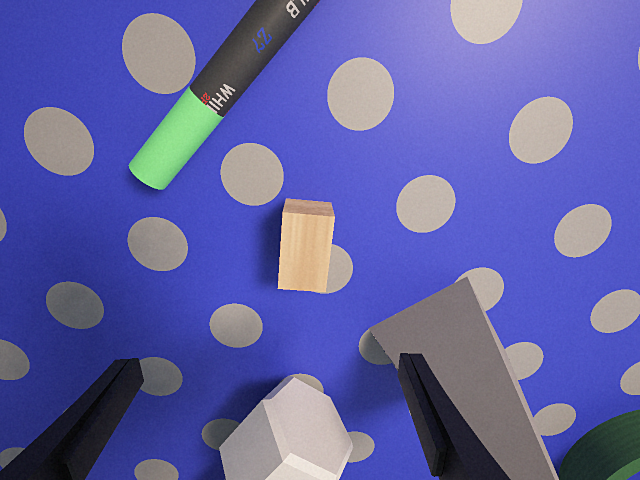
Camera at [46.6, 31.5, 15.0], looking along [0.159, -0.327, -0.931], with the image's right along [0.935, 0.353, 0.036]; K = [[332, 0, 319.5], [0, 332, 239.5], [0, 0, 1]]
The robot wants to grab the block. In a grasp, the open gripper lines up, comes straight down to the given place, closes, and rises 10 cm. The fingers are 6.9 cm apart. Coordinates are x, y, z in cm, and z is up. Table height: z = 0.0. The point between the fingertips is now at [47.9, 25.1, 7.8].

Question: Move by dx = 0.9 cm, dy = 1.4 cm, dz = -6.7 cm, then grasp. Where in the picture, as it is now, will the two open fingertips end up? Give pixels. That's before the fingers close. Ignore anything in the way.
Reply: [238, 241] and [391, 240]

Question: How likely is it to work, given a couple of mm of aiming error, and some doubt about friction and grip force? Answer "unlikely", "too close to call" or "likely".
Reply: likely

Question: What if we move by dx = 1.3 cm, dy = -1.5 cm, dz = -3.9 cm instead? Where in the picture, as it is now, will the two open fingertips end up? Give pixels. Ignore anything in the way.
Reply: [213, 333] and [386, 330]

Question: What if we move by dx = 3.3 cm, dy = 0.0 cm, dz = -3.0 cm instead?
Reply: [271, 331] and [456, 328]

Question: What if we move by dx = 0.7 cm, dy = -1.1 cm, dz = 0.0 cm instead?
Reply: [162, 405] and [404, 399]

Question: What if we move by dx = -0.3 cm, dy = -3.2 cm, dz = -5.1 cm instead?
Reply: [176, 339] and [332, 336]
